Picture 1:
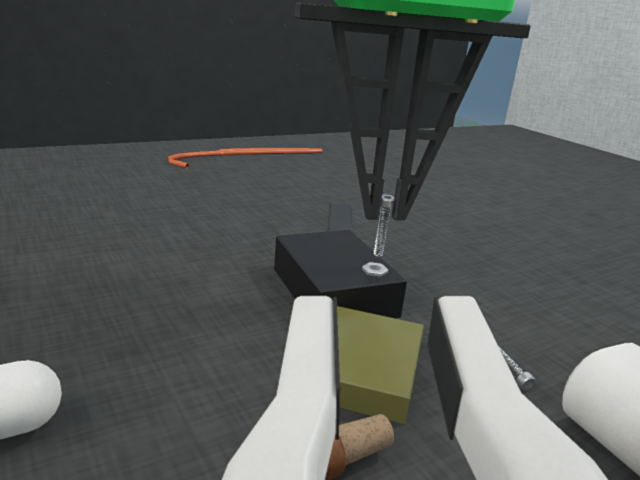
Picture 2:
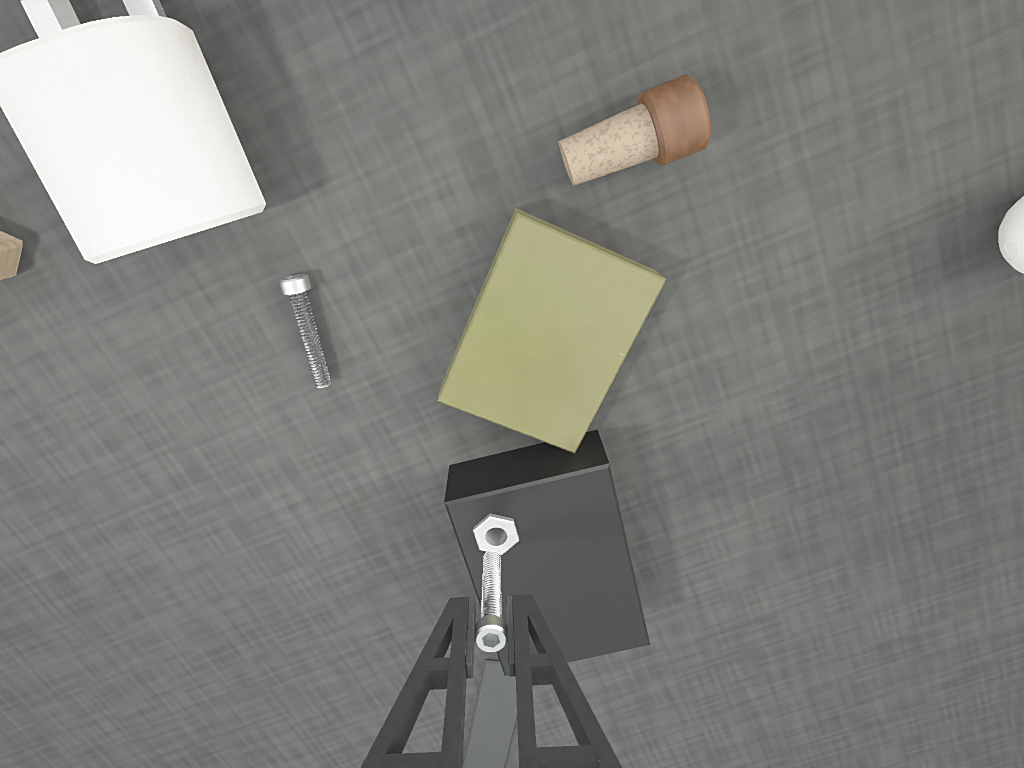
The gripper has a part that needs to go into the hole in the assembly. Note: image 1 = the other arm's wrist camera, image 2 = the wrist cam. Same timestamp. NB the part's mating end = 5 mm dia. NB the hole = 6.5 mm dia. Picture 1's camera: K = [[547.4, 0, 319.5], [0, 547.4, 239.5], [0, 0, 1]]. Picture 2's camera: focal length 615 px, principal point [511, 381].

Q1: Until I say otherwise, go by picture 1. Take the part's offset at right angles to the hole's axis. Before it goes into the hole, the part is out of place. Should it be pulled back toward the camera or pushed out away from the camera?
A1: Pulled back
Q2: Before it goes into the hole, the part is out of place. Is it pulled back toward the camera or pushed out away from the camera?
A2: Pushed out
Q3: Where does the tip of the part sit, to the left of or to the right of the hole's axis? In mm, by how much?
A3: 0.5 mm right
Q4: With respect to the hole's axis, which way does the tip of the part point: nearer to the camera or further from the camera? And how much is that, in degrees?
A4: 3° further
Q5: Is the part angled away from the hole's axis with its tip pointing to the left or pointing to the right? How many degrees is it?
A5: 1° left
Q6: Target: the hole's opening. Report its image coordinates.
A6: [375, 267]
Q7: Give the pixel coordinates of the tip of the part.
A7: [378, 254]
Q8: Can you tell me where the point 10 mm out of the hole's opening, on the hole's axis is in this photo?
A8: [377, 250]
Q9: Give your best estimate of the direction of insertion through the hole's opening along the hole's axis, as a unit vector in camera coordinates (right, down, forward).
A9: [-0.09, 0.91, 0.40]
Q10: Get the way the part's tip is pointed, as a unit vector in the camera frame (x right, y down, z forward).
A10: [-0.09, 0.89, 0.45]
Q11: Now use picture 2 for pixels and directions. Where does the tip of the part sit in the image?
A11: [492, 557]
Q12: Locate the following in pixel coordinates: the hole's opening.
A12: [496, 536]
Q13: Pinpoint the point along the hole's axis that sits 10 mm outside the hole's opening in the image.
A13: [496, 558]
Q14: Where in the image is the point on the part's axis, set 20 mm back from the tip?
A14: [491, 604]
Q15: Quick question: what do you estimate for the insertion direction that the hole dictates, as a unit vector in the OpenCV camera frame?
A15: [-0.02, -0.37, 0.93]
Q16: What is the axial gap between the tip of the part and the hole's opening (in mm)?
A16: 6.6
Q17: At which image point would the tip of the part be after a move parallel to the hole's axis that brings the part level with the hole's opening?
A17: [492, 542]
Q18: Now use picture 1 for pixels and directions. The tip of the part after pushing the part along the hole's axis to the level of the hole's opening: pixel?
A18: [376, 265]
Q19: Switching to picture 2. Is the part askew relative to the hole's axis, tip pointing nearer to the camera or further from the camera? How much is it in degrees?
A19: 3° further
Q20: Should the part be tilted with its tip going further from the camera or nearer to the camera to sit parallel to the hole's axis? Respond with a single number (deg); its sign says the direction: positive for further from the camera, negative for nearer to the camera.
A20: -3
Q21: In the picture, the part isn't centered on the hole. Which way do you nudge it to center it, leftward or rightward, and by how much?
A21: Rightward, 1.1 mm
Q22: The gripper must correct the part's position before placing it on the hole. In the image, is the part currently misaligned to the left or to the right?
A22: To the left
